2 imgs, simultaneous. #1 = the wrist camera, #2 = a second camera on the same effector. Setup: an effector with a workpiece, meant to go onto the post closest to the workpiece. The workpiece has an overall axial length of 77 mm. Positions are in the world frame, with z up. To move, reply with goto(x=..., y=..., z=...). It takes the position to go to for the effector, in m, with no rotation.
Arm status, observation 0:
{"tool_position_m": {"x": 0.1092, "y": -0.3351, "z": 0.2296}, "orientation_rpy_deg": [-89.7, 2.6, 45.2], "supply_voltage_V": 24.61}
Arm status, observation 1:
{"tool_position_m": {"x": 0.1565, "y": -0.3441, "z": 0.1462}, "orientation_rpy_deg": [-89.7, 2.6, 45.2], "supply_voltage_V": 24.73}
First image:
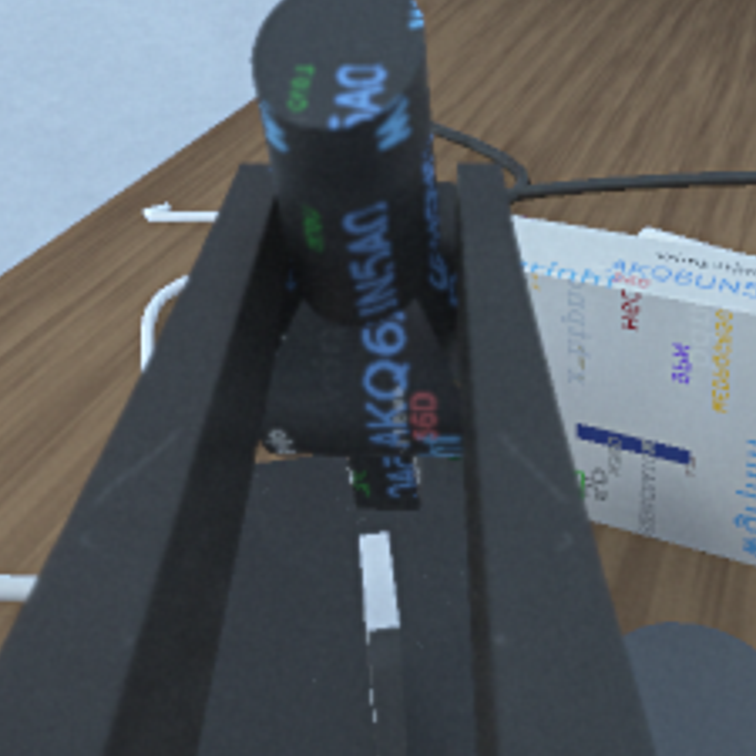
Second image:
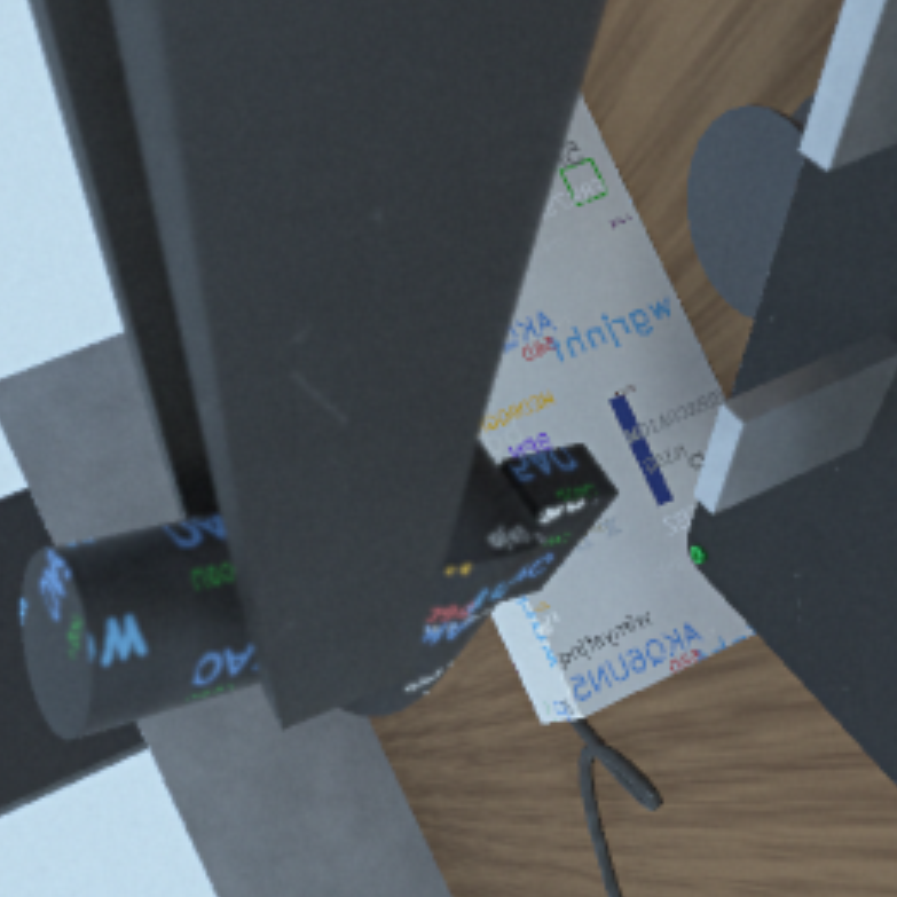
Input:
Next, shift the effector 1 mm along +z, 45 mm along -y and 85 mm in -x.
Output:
goto(x=0.0715, y=-0.3891, z=0.1472)

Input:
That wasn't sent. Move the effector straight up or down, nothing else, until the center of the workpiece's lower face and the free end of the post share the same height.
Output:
goto(x=0.1565, y=-0.3441, z=0.1227)

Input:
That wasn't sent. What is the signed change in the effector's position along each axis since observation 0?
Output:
{"x": 0.0473, "y": -0.0090, "z": -0.0834}
